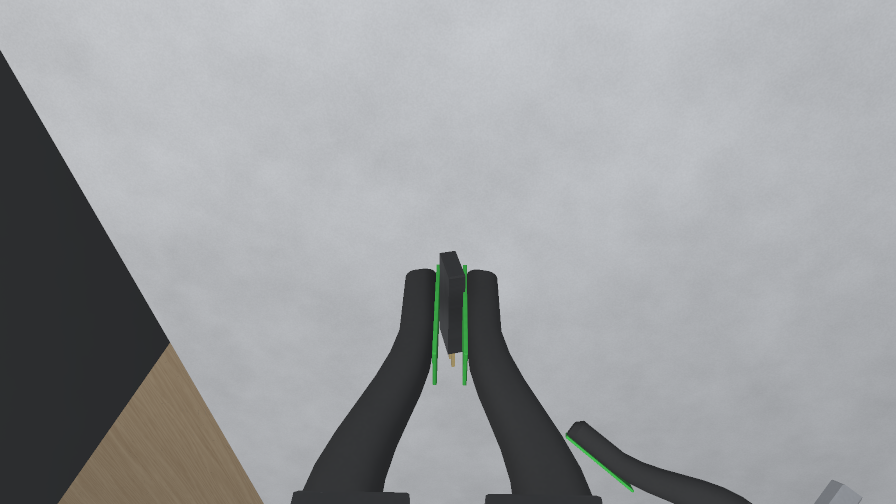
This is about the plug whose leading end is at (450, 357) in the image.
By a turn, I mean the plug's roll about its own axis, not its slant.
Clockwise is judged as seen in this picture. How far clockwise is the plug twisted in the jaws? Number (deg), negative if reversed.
-14
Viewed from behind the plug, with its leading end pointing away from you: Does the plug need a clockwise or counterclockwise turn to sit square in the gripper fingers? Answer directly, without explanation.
Clockwise
